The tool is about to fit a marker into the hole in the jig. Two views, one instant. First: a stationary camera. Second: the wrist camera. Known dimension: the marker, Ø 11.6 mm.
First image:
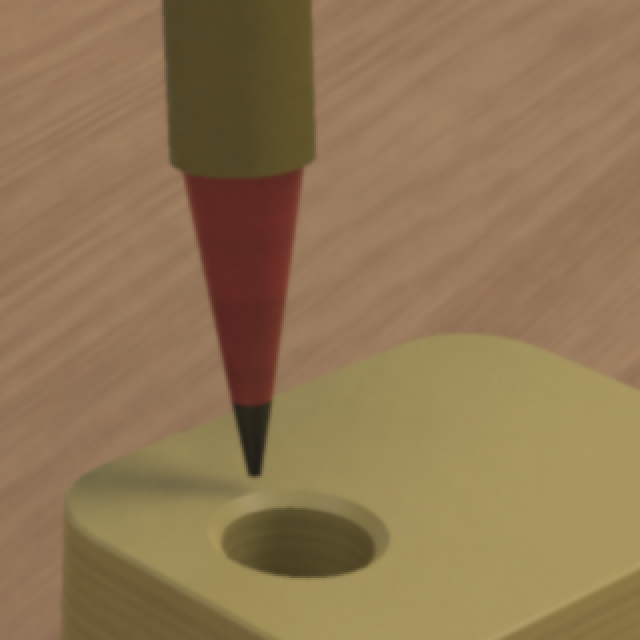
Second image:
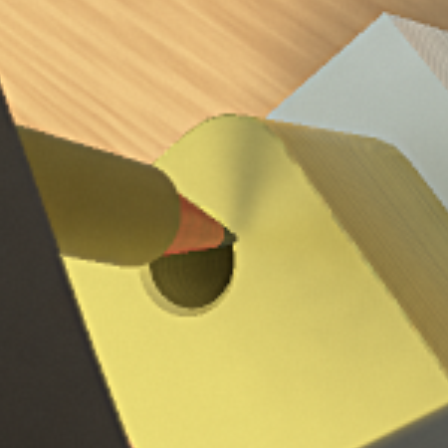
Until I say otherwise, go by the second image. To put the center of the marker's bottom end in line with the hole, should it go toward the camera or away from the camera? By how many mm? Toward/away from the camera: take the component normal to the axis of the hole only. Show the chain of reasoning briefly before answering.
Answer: The second image: leading end at (233, 239), hole at (186, 259)
The first image: leading end at (254, 474), hole at (298, 532)
Let g be the gap along the axis, d the offset away from the second image's camera, and s the offset downward in the second image
s ≈ -2.9 mm
In the second image it looks -5.5 mm out along the axis: 0.53 g + 0.85 d + 0.01 s = -5.5
In the first image it looks 4.5 mm out along the axis: 0.88 g - 0.48 d + 0.07 s = 4.5
Solving: g = 1.4 mm, d = -7.3 mm
Final answer: Away, 7.3 mm

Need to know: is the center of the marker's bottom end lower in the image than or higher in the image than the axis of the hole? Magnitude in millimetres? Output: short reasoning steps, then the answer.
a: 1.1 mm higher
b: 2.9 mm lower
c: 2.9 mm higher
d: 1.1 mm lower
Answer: Leading end at (233, 239), hole at (186, 259)
Gap along the axis ≈ 1.3 mm
Pushed straight in, it lands at (239, 239)
Its miss has a component of 22.9 px up in the image
Scale that way ≈ 8.0 px/mm
Offset = 22.9 / 8.0 = 2.9 mm
Final answer: c

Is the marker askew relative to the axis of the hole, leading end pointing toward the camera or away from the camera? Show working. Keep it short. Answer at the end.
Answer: If it were straight, the marker would be seen about 30° from end-on
It's seen about 24° from end-on
Its rear end leans 30 - 24 = 6° toward the camera, so its leading end points away from the camera
Final answer: Away

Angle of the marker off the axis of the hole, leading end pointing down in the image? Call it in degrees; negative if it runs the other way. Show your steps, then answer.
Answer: Leading end at (233, 239)
30 mm back along its center line: (117, 211)
If it were straight, that would be at (88, 230)
The difference has a component of 20.0 px up in the image
At about 9.27 px/mm, that's 20.0 / 9.27 = 2.2 mm
Its rear end leans asin(2.2 / 30) = 4° that way, so its leading end points down in the image
Final answer: 4
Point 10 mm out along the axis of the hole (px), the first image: (305, 420)
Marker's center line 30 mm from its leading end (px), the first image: (241, 118)
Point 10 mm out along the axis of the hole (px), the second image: (141, 257)
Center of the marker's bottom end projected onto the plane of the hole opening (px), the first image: (253, 489)

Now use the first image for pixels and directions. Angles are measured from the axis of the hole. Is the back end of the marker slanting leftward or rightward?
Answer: It slants leftward.

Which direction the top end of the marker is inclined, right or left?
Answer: It is inclined to the left.

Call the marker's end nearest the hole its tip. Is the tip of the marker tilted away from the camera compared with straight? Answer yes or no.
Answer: no
